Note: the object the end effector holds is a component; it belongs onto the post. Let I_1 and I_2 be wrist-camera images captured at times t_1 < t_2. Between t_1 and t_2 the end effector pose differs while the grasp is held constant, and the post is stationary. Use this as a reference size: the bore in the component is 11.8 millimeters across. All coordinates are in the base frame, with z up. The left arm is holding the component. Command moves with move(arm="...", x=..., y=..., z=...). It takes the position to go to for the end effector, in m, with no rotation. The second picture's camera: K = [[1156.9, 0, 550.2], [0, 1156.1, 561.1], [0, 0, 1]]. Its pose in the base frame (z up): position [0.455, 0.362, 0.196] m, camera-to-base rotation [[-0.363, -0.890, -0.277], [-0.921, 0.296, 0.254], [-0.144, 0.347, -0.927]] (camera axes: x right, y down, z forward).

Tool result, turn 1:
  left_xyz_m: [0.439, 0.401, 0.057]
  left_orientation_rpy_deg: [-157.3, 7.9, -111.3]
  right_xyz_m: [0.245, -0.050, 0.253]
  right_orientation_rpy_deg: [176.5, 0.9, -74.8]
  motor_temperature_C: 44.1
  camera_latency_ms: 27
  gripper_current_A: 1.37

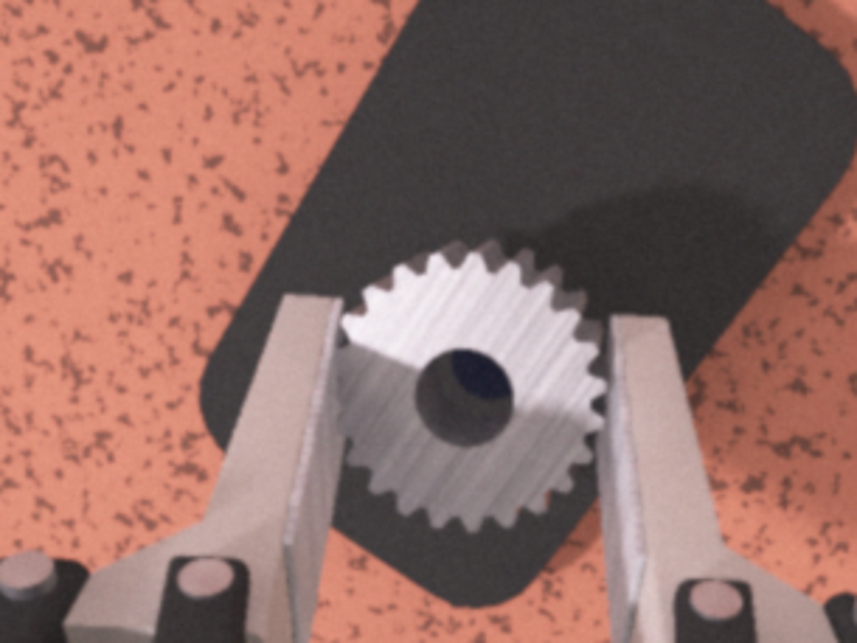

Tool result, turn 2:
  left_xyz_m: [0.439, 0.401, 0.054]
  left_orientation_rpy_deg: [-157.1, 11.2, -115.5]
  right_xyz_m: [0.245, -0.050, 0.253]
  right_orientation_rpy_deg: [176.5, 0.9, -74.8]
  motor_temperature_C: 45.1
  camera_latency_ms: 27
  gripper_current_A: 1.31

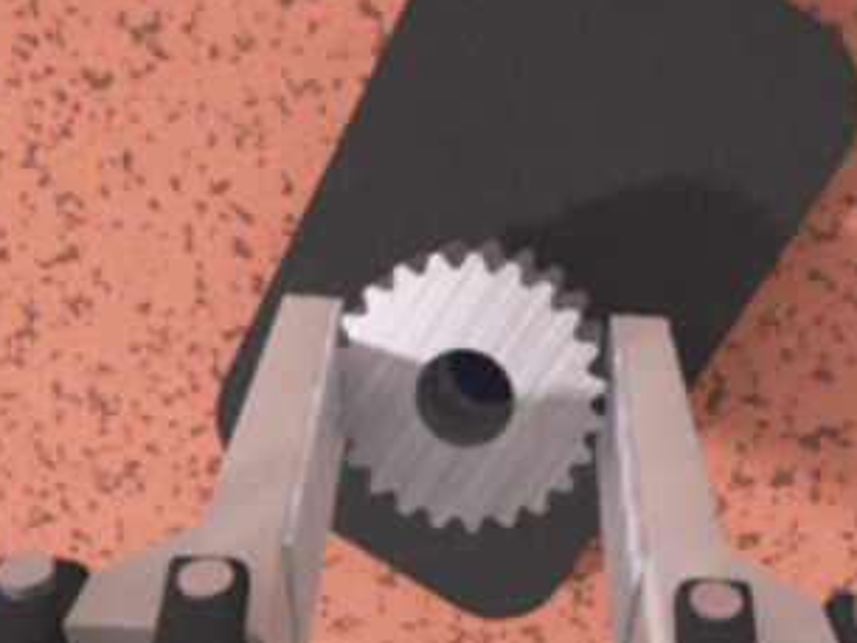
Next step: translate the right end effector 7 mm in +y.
move(arm="right", x=0.245, y=-0.043, z=0.253)
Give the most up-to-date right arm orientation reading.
[176.5, 0.9, -74.8]
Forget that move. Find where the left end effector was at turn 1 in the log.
[0.439, 0.401, 0.057]
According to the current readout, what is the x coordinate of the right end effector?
0.245
